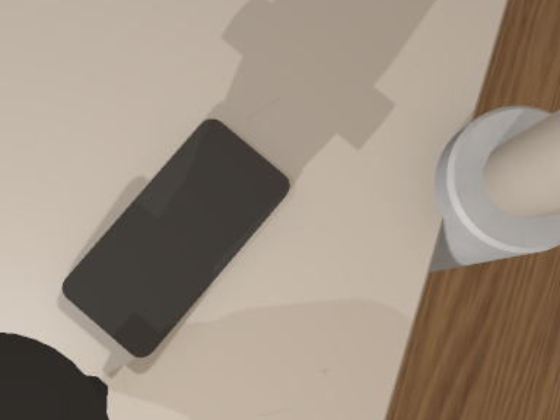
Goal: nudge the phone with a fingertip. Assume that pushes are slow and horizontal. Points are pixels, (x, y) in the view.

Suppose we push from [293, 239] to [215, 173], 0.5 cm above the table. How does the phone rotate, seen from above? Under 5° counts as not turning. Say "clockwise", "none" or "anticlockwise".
anticlockwise
